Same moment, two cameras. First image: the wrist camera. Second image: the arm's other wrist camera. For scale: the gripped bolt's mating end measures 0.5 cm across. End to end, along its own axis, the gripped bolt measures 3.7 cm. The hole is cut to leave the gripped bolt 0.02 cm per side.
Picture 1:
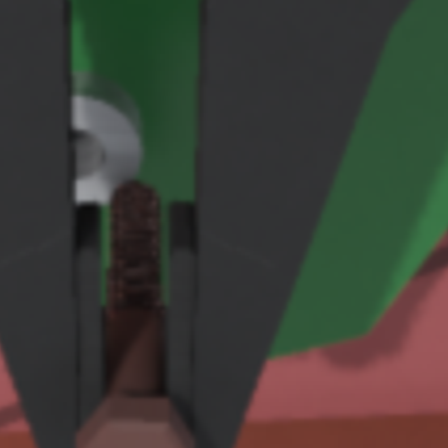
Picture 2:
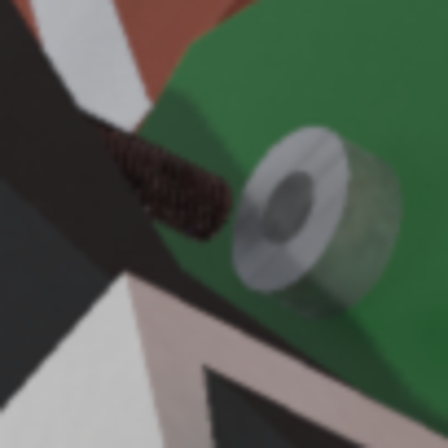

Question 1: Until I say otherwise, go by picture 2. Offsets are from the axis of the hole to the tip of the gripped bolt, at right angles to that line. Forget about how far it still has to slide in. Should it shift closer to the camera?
Yes
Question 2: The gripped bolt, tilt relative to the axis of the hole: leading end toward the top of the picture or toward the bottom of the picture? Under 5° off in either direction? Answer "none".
none
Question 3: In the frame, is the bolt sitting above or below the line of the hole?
Below
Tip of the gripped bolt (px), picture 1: [134, 202]
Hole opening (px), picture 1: [75, 154]
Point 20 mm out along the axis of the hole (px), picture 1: [69, 288]
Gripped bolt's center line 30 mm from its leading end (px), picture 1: [135, 406]
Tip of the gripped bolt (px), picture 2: [211, 211]
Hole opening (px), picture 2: [288, 207]
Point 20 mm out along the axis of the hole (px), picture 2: [42, 76]
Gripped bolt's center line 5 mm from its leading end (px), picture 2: [154, 182]
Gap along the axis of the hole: 1 mm
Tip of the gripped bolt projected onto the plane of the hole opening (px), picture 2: [227, 219]
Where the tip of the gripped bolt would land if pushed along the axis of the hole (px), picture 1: [134, 194]
